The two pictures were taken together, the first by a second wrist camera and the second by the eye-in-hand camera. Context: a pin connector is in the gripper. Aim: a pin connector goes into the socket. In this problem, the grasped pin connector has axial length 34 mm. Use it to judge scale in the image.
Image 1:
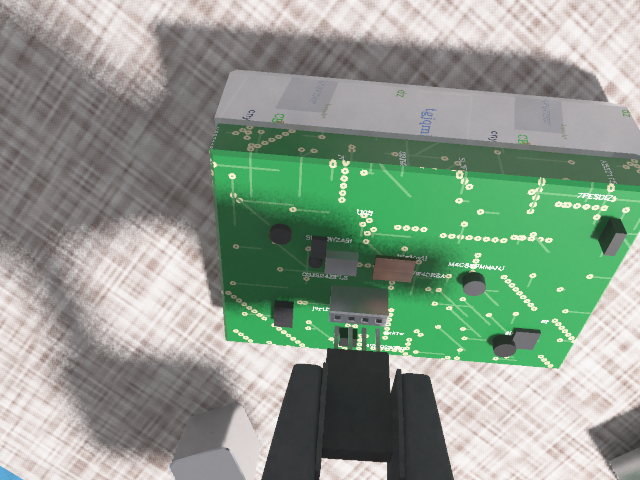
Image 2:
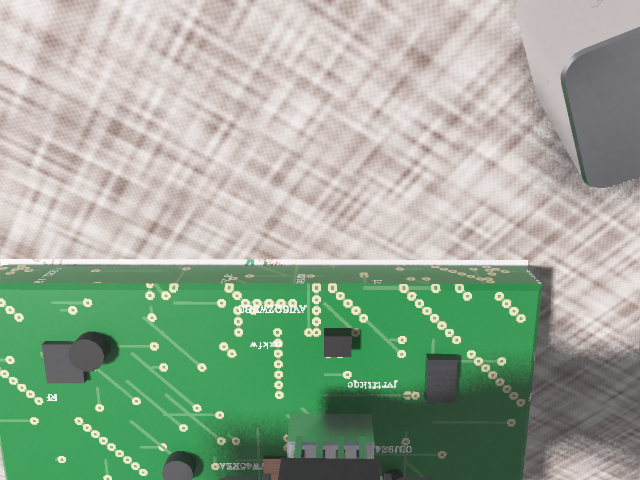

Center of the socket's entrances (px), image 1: [358, 319]
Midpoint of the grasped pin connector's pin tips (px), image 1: [357, 328]
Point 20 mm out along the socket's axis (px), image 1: [356, 388]
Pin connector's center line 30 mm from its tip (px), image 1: [356, 437]
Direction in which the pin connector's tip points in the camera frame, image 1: [0.04, -0.69, 0.72]
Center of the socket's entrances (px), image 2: [330, 454]
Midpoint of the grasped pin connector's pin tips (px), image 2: [330, 438]
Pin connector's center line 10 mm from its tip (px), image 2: [329, 477]
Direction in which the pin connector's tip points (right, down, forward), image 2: [0.02, -0.27, 0.96]
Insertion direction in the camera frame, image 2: [0.01, -0.27, 0.96]
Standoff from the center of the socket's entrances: 0 mm
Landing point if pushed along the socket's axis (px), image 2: [330, 438]
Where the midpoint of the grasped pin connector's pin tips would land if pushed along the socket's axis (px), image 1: [357, 327]
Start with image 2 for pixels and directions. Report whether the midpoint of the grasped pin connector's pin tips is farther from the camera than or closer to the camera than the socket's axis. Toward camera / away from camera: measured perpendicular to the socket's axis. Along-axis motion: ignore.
Closer
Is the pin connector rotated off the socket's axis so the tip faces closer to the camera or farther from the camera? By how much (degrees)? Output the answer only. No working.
0°
